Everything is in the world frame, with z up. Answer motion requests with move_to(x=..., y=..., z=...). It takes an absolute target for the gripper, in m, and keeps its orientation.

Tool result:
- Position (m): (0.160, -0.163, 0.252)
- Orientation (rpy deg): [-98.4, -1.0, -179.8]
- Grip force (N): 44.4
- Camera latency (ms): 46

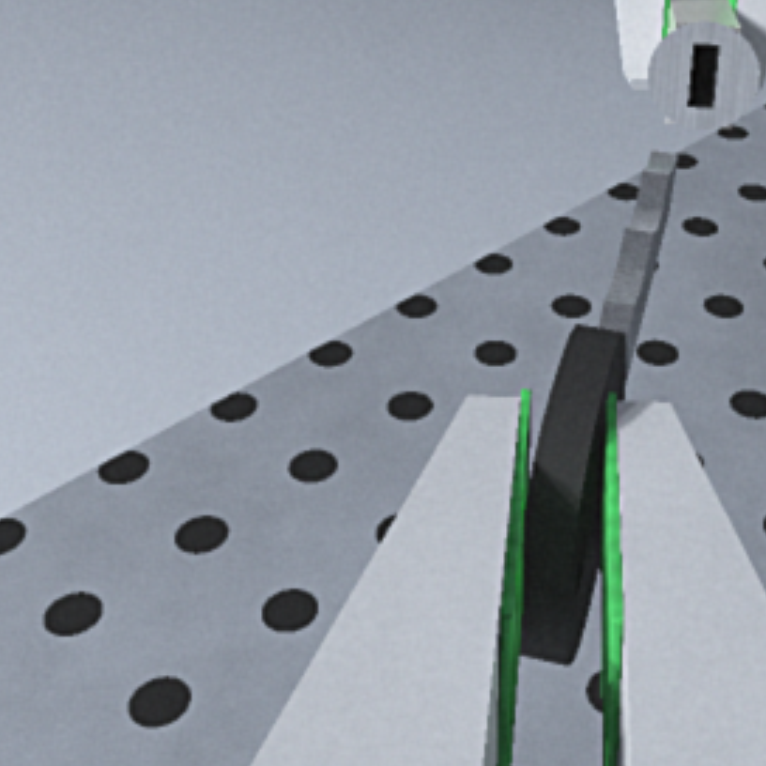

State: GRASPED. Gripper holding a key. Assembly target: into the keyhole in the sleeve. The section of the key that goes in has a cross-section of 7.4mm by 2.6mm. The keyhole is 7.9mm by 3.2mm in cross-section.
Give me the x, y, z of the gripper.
(0.160, -0.163, 0.252)
